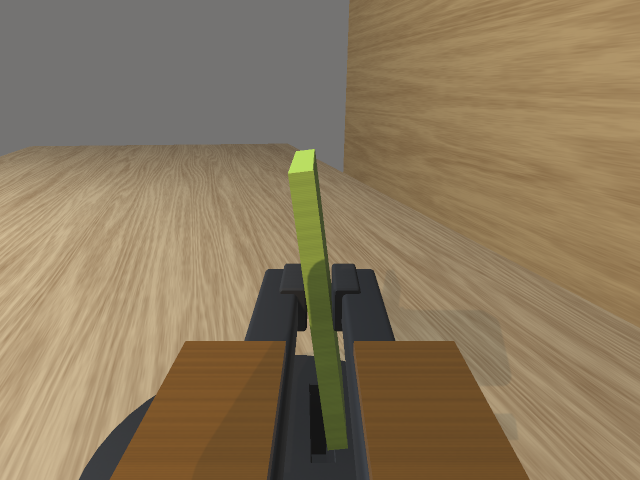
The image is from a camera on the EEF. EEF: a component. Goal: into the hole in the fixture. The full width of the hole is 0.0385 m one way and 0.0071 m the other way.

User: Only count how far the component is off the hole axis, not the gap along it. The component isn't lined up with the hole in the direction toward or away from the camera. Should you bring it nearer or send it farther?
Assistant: Nearer
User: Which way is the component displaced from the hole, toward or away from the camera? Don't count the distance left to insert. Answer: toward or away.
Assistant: away
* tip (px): (335, 407)
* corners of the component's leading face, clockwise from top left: (326, 375), (342, 373), (348, 448), (327, 450)
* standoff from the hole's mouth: 3.7 mm
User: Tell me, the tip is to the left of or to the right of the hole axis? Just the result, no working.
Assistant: right
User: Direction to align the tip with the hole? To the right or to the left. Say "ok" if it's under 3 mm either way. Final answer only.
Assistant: left
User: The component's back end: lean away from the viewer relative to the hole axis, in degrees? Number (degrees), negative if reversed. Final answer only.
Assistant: -1
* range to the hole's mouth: 16.6 cm
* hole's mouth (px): (320, 418)
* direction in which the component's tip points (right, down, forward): [0.12, 0.94, 0.33]
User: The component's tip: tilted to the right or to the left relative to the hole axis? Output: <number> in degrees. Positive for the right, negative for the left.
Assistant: 8
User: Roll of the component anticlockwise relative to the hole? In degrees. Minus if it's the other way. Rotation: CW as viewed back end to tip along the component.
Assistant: -2
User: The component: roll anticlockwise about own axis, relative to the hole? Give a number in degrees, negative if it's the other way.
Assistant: -2
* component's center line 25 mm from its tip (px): (327, 347)
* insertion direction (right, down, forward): [-0.02, 0.95, 0.32]
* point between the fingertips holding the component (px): (319, 282)
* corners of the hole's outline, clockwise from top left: (310, 384), (328, 383), (334, 461), (311, 462)
